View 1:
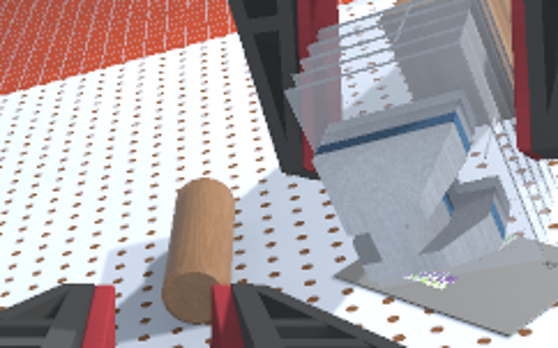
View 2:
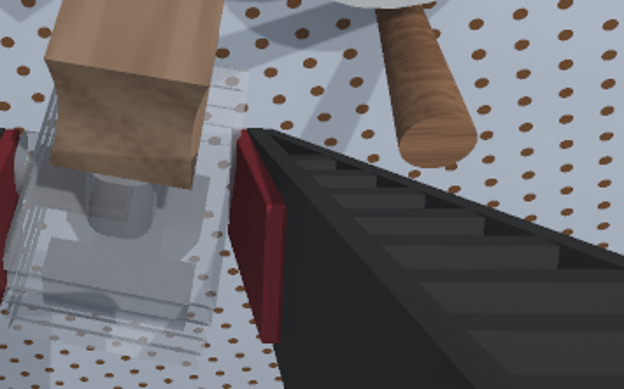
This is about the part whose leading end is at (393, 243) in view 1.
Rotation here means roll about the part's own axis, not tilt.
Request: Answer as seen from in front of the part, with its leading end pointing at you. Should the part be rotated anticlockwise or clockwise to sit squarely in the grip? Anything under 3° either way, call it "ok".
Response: clockwise

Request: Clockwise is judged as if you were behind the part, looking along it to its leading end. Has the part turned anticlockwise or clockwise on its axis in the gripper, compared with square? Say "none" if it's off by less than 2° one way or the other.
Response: clockwise

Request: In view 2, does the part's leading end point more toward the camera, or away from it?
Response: away
